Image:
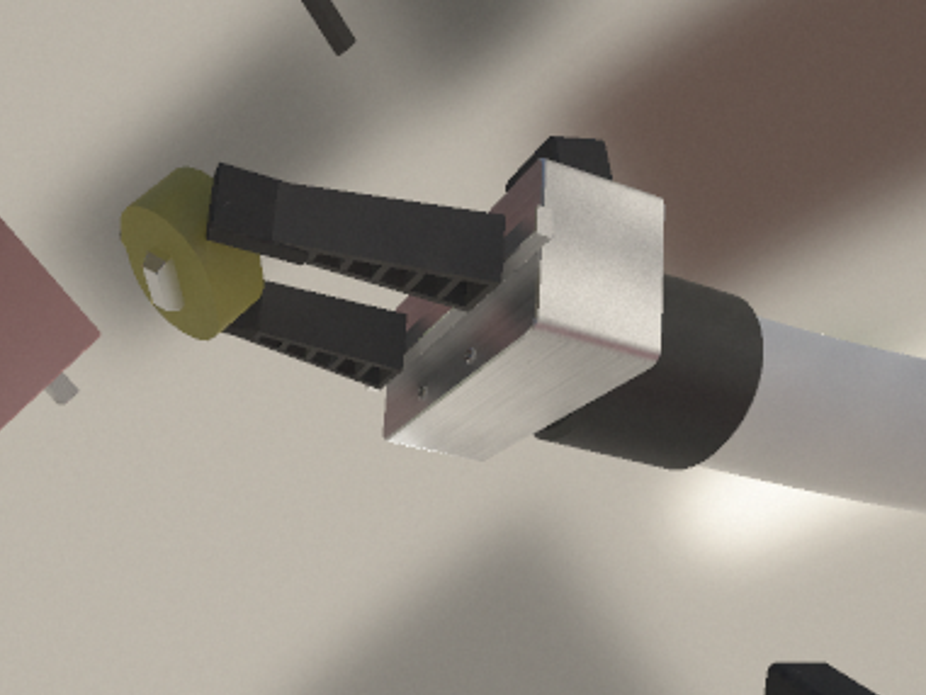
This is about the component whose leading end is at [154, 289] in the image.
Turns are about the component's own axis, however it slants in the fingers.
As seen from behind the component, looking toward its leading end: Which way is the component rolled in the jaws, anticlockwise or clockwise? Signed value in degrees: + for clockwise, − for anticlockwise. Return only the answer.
32
